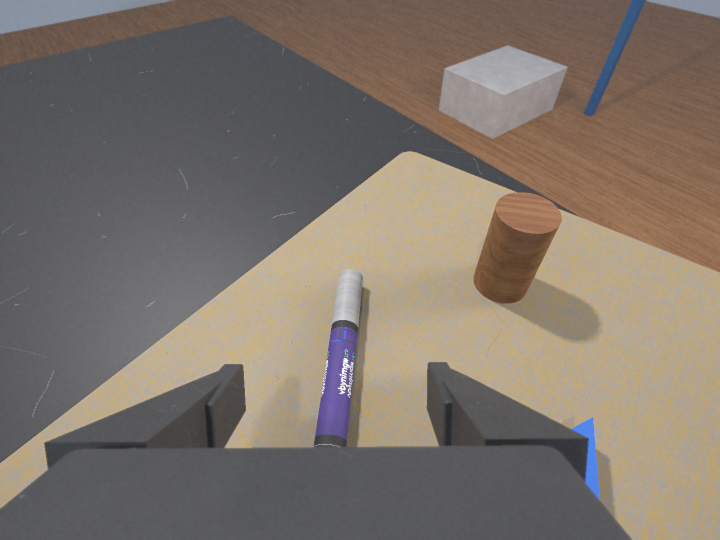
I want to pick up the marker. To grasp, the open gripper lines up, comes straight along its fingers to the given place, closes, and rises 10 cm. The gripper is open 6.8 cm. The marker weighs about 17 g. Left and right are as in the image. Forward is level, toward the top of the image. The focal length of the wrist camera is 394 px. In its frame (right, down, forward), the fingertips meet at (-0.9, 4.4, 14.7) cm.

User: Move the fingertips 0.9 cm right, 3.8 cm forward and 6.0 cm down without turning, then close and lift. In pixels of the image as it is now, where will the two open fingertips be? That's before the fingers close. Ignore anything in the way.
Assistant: (298, 370) and (422, 369)

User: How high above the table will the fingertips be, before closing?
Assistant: 1.0 cm

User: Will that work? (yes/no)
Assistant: yes
